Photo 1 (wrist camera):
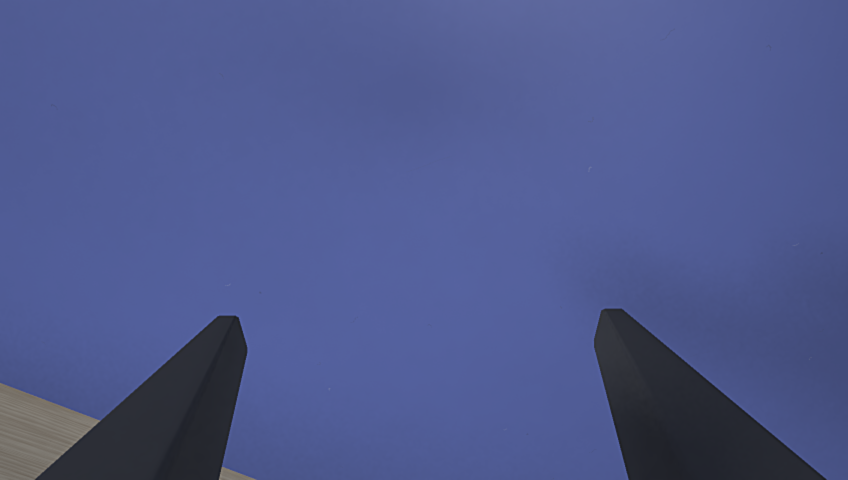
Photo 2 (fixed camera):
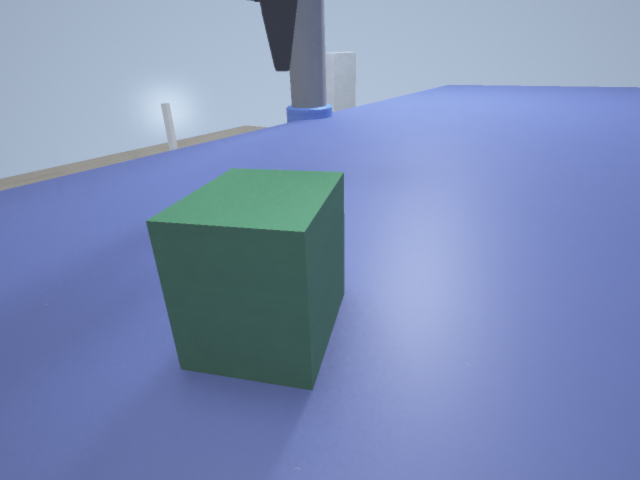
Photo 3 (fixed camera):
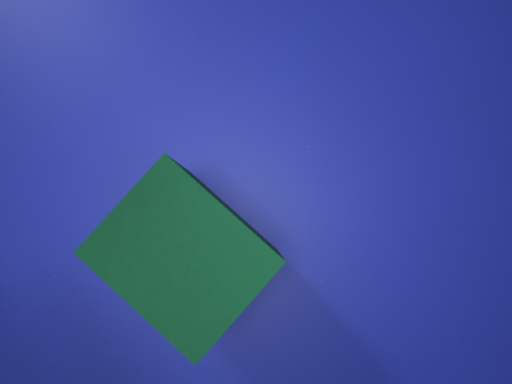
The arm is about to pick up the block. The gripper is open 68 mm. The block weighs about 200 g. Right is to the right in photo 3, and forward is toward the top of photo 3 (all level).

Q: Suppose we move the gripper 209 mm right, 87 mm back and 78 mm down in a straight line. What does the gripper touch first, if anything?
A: The block
